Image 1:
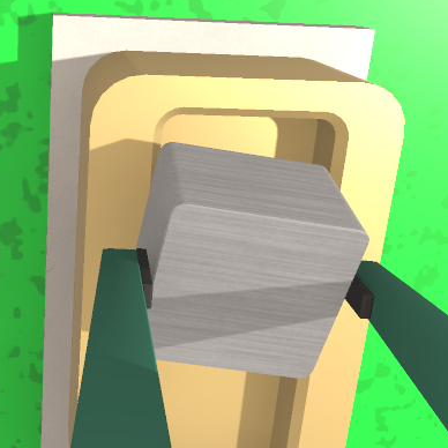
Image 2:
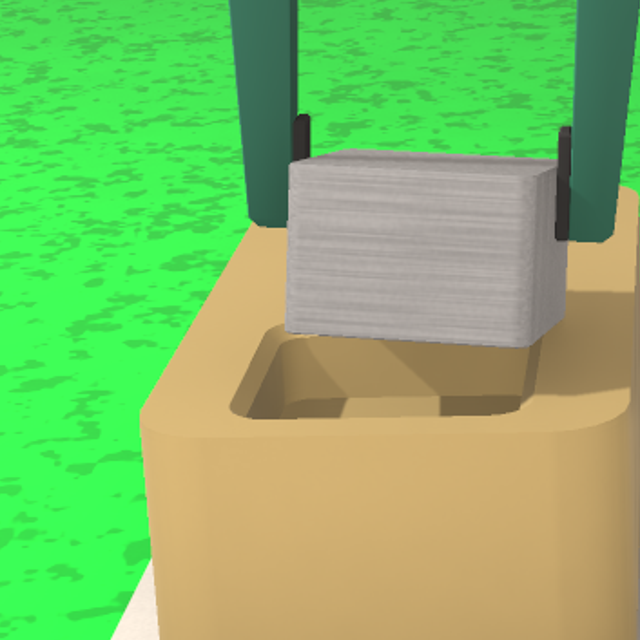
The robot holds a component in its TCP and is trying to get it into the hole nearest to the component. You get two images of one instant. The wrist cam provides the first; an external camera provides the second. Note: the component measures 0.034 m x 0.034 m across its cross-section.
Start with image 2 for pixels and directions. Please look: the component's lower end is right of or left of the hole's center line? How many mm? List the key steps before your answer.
Leading end at (429, 324), hole at (392, 364)
Gap along the axis ≈ 4.9 mm
Pushed straight in, it lands at (431, 357)
Its miss has a component of 39.1 px right
Scale that way ≈ 7.1 px/mm
Offset = 39.1 / 7.1 = 5.5 mm
Answer: Right, 5.5 mm
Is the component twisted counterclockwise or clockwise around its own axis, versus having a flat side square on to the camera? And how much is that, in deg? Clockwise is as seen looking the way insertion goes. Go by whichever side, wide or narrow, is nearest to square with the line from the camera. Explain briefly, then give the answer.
Across its leading end, its midline runs from (312, 317) to (548, 332)
Square to the camera, that would run from (309, 320) to (550, 328)
So it's rolled about 12° clockwise
Answer: Clockwise, 12 deg
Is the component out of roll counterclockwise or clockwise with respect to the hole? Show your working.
Across its leading end, its midline runs from (312, 317) to (548, 332)
Matched to the hole, that would run from (310, 319) to (550, 330)
So it's rolled about 7° clockwise
Answer: Clockwise
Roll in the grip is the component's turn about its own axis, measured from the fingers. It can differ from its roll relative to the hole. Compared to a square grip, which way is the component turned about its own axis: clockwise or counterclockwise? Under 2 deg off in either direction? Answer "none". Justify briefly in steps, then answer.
Across its leading end, its midline runs from (312, 317) to (548, 332)
Square in the fingers, that would run from (310, 319) to (550, 330)
So it's rolled about 7° clockwise
Answer: Clockwise
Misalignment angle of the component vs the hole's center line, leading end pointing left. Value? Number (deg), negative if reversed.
5
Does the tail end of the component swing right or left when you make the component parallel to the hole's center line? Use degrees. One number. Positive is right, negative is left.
-5
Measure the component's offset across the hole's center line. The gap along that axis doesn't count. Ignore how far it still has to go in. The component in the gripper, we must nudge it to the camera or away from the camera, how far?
To the camera, 2.3 mm.
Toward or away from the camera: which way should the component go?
Toward the camera
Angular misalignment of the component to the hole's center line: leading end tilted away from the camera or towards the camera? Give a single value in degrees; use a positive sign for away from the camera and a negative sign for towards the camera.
-10
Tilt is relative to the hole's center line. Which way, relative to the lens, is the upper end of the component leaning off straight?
Away from the lens
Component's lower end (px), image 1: (224, 225)
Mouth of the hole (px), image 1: (244, 203)
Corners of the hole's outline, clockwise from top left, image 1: (164, 116), (342, 121), (316, 283), (151, 282)
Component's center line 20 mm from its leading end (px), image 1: (243, 287)
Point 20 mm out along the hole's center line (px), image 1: (275, 243)
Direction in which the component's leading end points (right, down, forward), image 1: [0.00, -0.46, 0.89]
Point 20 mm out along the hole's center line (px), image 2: (384, 228)
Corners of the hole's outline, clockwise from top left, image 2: (282, 324), (531, 319), (516, 409), (239, 414)
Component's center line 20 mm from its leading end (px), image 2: (434, 183)
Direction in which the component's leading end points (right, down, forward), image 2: [-0.04, 0.99, 0.10]
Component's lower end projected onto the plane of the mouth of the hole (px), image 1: (219, 216)
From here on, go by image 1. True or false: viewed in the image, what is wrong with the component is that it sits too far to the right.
False
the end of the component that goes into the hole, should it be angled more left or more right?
left
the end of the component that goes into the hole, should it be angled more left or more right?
left
